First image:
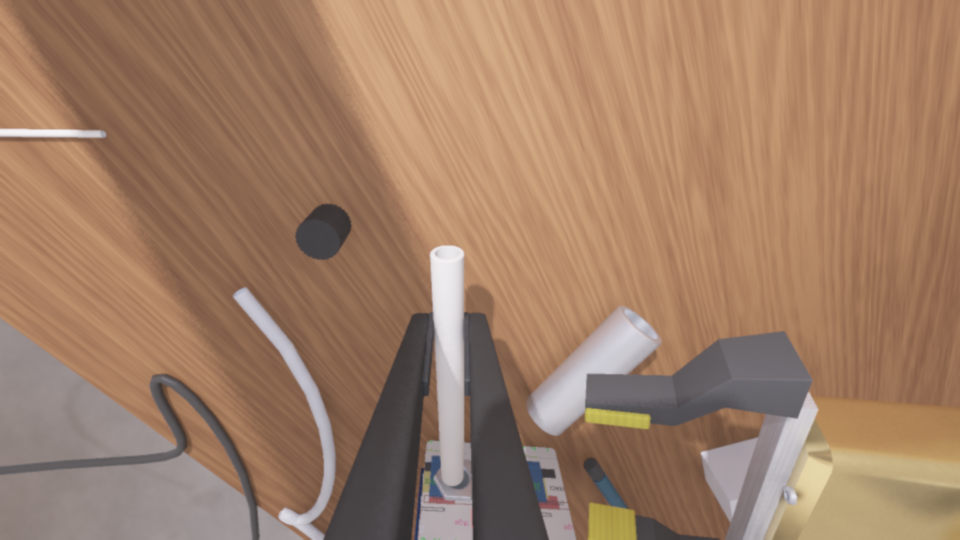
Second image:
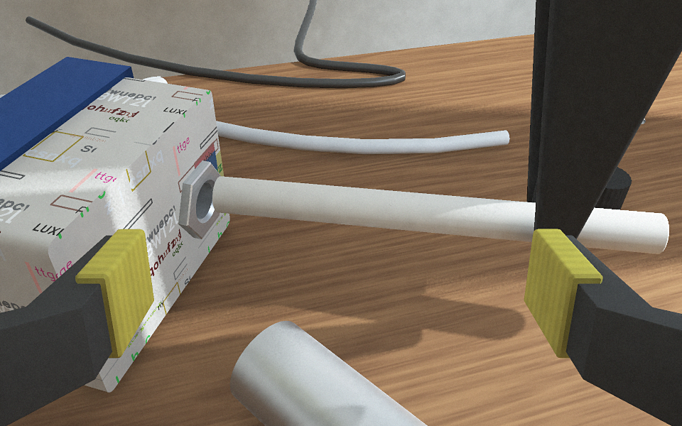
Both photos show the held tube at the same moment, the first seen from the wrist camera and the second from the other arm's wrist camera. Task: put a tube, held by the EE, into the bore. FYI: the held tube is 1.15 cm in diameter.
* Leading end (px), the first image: [452, 475]
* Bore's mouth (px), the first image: [458, 476]
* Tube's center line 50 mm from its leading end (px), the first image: [451, 410]
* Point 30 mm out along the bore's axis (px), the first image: [464, 439]
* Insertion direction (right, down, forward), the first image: [-0.12, 0.86, 0.50]
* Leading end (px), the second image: [219, 194]
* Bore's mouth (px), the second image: [206, 201]
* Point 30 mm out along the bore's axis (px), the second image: [296, 219]
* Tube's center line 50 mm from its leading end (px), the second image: [376, 208]
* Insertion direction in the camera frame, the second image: [-0.96, -0.19, 0.21]
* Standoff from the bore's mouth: 2.9 mm
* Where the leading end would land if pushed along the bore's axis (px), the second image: [211, 192]
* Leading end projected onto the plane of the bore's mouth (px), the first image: [452, 478]
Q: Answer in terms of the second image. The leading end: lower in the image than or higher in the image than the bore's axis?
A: Higher
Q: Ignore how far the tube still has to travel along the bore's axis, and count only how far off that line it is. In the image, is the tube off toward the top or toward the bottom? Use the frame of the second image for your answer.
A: Top
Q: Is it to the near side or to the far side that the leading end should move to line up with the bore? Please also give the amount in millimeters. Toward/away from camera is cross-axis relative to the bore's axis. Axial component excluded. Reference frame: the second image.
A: Near side, 1.7 mm
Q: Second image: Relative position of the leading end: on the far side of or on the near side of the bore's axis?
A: Far side
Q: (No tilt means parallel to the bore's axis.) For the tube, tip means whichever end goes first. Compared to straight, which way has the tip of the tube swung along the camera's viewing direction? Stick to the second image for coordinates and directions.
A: Toward the camera
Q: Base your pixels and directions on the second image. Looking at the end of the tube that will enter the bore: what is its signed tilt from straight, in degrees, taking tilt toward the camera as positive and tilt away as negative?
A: 3°
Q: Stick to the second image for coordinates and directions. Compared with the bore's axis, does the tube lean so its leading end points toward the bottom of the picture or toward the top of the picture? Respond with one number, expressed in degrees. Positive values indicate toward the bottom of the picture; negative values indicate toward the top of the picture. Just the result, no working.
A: +6
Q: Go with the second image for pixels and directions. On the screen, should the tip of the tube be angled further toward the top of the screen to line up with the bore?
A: Yes
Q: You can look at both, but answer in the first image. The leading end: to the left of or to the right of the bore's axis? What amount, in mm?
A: Left, 3.1 mm
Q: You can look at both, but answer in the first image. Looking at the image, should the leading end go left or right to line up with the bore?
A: Right
